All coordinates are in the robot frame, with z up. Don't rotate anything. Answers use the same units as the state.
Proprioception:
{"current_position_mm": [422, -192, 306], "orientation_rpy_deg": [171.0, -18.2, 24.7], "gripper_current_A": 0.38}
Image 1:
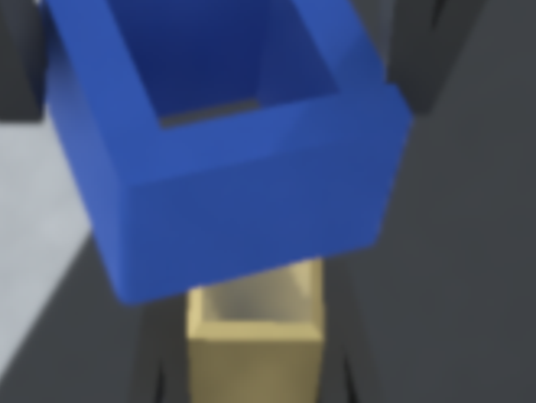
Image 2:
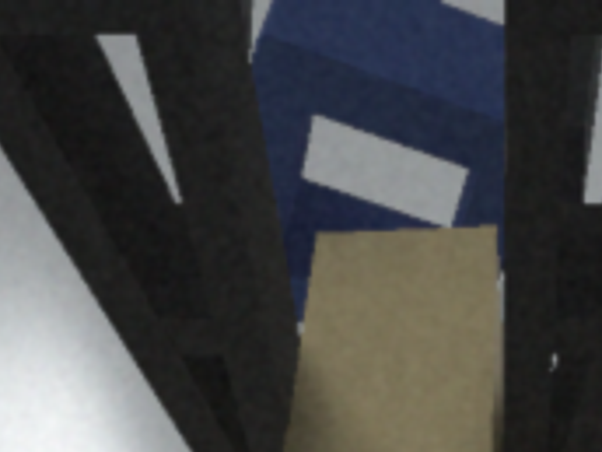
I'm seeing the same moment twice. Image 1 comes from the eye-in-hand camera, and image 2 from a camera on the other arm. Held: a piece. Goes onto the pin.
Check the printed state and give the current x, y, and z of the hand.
[422, -192, 306]
